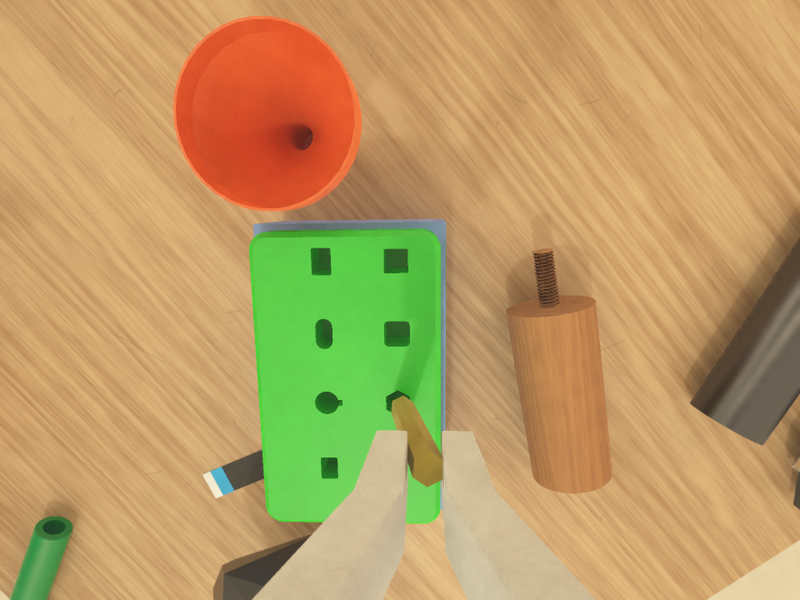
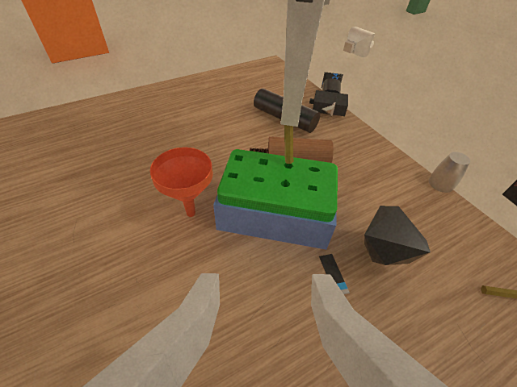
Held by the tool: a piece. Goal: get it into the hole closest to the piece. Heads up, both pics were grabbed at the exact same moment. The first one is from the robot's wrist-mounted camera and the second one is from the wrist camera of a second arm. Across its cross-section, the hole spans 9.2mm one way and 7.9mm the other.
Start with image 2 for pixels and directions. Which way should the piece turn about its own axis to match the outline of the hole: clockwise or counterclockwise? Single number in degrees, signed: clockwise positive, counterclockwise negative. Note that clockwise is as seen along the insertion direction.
-6
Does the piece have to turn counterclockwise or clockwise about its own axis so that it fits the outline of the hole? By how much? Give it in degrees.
6° counterclockwise
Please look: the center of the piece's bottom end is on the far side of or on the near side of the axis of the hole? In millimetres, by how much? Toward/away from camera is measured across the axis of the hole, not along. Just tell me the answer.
1.6 mm to the far side
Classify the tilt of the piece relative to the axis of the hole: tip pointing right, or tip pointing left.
Right
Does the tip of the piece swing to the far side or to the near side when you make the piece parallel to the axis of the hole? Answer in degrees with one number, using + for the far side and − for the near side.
9
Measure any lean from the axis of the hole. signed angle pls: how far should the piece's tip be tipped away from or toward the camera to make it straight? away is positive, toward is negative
+9°
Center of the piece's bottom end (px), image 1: [402, 407]
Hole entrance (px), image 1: [397, 403]
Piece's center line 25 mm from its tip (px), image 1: [411, 429]
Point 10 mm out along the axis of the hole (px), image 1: [396, 415]
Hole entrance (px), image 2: [288, 165]
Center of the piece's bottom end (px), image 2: [289, 161]
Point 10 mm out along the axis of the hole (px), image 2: [289, 157]
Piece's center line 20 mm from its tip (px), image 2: [288, 142]
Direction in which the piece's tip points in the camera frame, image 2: [0.09, 0.77, 0.63]
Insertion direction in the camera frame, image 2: [-0.02, 0.66, 0.75]
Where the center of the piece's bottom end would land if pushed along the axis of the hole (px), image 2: [288, 164]
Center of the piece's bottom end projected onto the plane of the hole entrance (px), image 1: [402, 403]
